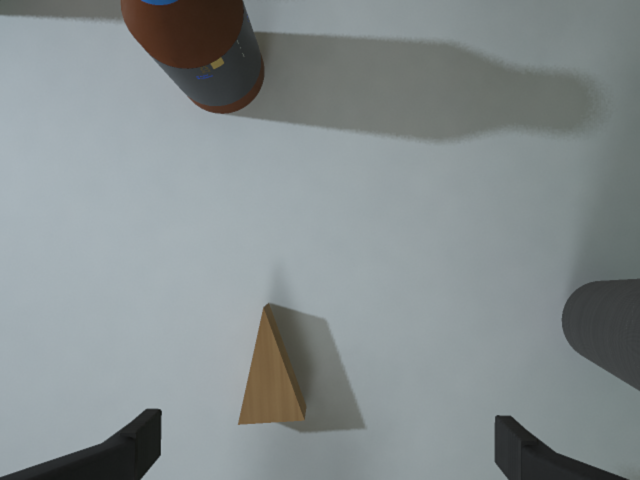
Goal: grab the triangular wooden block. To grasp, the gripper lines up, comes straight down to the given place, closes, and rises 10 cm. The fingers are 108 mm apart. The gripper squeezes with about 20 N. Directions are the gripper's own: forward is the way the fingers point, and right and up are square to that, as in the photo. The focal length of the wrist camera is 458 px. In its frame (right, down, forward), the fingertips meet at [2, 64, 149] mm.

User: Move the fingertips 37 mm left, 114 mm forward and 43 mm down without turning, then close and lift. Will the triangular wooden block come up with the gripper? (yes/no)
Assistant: no

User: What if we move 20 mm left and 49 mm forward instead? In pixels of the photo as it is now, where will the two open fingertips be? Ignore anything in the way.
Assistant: [157, 387] and [406, 391]

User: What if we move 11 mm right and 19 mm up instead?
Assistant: [197, 375] and [529, 380]
